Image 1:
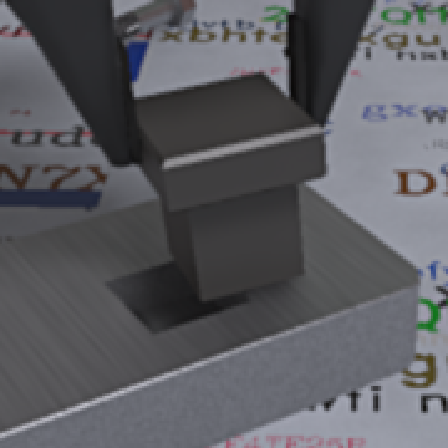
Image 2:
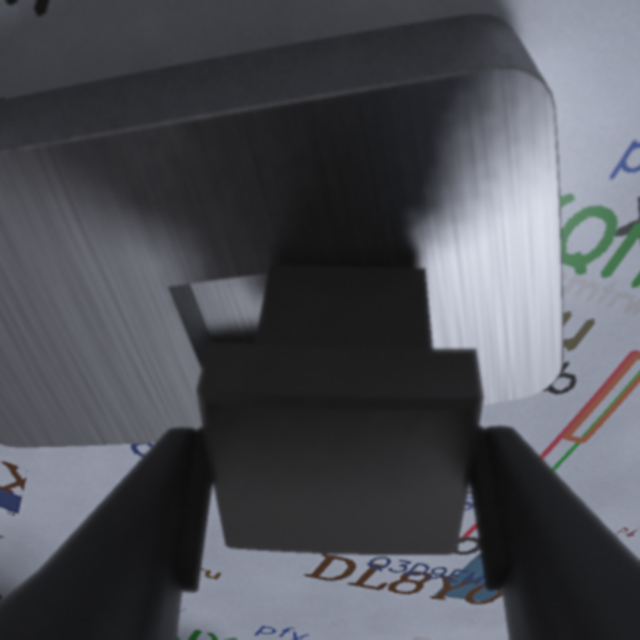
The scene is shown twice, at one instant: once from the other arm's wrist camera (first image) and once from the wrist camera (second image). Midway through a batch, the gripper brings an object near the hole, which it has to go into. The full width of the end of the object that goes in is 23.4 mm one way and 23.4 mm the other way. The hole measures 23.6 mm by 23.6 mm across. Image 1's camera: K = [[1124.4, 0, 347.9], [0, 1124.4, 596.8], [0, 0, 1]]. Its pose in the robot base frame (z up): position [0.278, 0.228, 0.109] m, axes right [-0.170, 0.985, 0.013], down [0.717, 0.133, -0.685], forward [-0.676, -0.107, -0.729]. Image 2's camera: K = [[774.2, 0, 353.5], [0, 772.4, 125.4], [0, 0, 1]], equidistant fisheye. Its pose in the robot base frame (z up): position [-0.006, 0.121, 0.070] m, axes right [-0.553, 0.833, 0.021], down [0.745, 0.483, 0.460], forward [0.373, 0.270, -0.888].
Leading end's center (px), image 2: (347, 326)
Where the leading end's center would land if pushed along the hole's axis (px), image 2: (347, 318)
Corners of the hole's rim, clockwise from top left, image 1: (103, 282), (199, 252), (252, 300), (153, 334)
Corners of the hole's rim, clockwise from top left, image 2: (167, 286), (314, 266), (342, 373), (209, 388)
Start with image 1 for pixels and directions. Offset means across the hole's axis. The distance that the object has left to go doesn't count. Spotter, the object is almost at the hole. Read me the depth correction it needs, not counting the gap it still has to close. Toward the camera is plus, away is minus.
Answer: +7 mm
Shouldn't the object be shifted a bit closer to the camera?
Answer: Yes
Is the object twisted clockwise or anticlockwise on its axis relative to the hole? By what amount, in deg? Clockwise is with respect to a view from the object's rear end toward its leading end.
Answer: Clockwise, 10°
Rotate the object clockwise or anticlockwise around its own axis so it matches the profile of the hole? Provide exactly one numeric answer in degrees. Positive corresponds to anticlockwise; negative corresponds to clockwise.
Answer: 10
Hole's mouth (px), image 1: (177, 291)
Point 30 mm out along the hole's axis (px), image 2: (241, 479)
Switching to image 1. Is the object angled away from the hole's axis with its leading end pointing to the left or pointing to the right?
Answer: Right
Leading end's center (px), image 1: (235, 263)
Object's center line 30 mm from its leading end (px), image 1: (218, 127)
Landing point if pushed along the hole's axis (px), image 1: (236, 270)
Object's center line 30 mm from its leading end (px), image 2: (340, 473)
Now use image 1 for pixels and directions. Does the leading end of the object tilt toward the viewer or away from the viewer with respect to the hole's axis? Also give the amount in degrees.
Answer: Toward, 1°
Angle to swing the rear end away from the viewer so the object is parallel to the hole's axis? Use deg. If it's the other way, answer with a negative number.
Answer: -1
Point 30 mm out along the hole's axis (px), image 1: (162, 156)
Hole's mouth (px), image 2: (257, 332)
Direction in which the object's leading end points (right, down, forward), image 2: [0.02, -0.43, 0.90]
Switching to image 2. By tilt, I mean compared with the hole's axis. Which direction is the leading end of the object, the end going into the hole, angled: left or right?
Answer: right
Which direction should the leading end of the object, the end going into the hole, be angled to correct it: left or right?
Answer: left
